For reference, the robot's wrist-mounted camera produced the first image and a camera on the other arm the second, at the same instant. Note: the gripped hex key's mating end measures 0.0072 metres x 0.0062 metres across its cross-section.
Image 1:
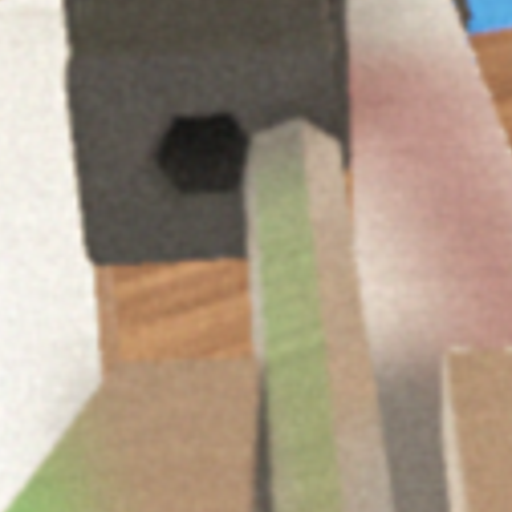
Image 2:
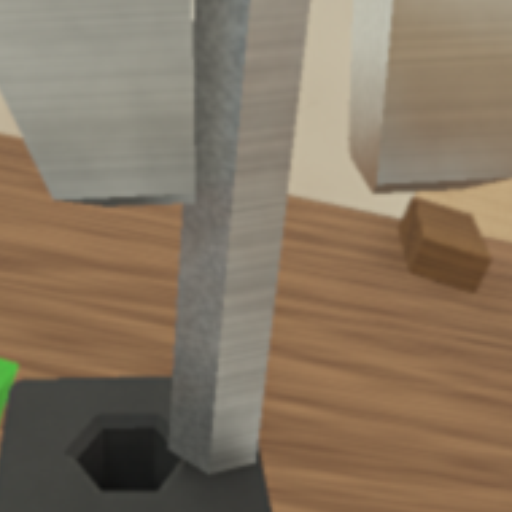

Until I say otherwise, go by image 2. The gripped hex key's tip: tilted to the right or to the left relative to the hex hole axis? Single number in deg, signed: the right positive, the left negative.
-2
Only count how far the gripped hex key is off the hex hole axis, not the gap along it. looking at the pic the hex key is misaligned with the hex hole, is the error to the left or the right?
to the right
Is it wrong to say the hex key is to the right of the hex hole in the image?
No
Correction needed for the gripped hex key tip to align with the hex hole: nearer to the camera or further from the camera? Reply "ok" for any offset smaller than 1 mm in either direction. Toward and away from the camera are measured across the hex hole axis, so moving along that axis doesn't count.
ok
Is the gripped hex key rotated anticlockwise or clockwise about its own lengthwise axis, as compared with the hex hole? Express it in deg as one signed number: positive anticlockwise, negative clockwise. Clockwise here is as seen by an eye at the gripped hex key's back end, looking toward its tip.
18
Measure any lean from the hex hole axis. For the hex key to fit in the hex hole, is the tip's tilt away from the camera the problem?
Yes
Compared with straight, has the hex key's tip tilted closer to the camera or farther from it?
Farther from the camera.
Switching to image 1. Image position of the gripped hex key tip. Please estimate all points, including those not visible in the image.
(291, 155)
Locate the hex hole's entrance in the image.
(205, 160)
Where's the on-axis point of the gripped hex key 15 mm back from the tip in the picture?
(305, 301)
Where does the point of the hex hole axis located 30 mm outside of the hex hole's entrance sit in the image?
(183, 486)
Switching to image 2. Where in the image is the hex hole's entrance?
(129, 450)
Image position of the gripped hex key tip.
(213, 442)
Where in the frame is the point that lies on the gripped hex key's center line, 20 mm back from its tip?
(235, 205)
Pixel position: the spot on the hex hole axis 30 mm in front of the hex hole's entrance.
(120, 55)
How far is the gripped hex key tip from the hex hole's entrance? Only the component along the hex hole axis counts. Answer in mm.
0 mm
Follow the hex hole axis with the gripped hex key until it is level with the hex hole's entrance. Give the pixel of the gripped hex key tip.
(213, 446)
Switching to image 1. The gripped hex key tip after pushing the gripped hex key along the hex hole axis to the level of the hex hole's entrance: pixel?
(291, 153)
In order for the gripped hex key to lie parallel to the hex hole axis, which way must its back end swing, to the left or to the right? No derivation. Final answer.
left
